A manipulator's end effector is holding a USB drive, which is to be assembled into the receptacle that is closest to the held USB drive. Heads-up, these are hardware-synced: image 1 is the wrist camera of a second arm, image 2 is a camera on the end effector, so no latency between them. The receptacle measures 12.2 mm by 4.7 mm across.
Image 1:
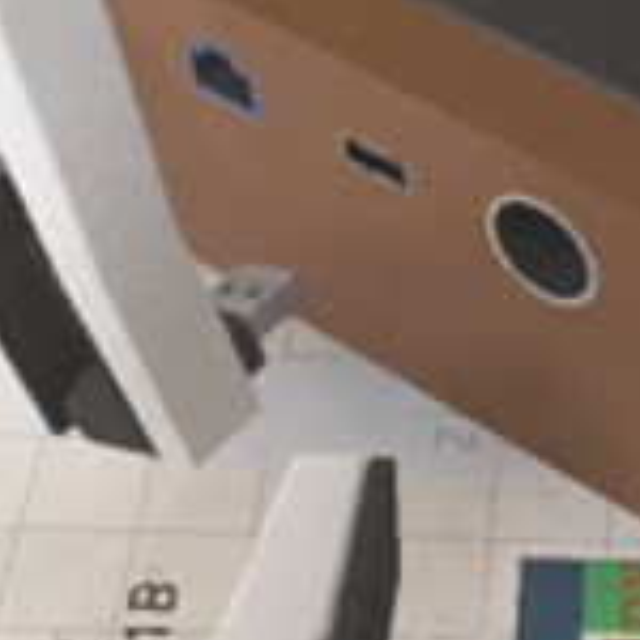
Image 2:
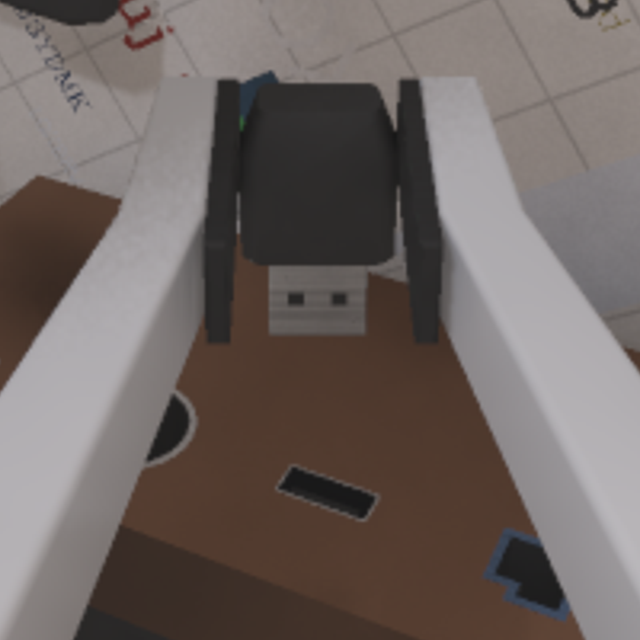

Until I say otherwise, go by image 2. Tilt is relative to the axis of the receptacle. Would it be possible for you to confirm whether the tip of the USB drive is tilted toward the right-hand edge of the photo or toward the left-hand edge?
It is tilted toward the right-hand edge.
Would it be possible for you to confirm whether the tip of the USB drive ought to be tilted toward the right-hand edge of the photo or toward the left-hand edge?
It ought to be tilted toward the left-hand edge.
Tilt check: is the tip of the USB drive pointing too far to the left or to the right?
right
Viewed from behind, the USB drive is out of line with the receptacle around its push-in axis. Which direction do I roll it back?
Clockwise
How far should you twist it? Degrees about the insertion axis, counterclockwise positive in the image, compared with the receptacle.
-25
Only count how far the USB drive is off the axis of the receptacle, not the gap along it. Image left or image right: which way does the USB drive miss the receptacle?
Image left
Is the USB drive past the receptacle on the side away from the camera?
Yes
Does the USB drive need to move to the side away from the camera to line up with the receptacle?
No
